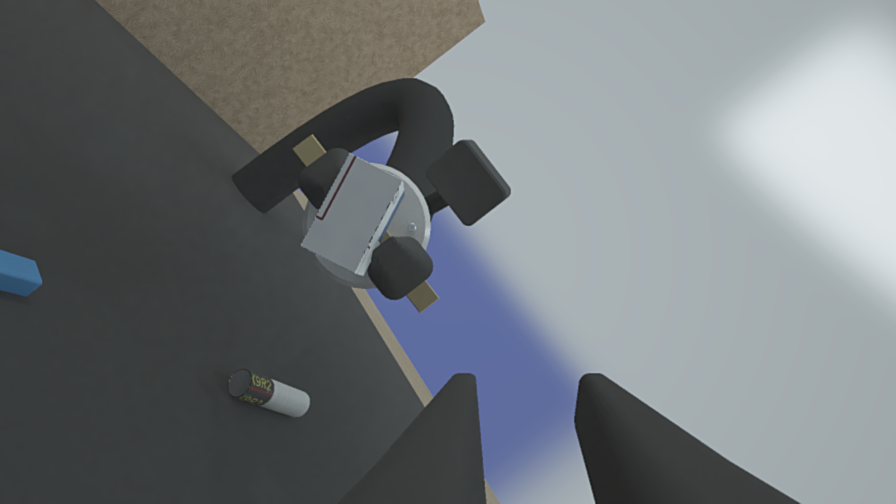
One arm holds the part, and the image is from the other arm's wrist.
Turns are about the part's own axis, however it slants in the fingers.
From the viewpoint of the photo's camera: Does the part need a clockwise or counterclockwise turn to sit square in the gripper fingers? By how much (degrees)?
Clockwise, 25°
